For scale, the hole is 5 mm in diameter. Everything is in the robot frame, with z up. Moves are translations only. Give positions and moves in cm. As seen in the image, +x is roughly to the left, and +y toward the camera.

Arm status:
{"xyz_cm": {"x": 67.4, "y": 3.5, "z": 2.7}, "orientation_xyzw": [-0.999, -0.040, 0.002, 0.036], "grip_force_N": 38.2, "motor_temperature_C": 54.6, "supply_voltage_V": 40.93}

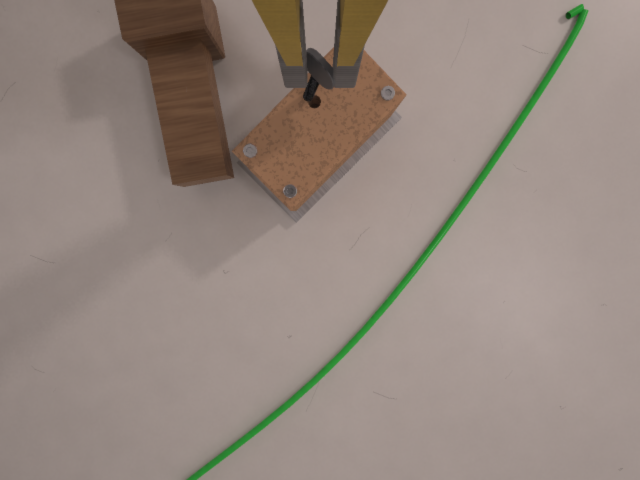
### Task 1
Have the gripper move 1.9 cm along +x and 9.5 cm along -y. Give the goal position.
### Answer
{"x": 69.3, "y": -6.0, "z": 2.7}
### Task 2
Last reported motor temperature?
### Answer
54.6 C
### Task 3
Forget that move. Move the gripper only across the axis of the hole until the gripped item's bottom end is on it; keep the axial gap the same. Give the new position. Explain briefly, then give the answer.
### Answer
Now at {"x": 67.4, "y": 3.5, "z": 2.7}
Move by {"x": -0.3, "y": 0.1, "z": 0.0}
x: 67.4 - 0.3 = 67.1
y: 3.5 + 0.1 = 3.6
z: 2.7 + 0.0 = 2.7
So: {"x": 67.1, "y": 3.6, "z": 2.7}
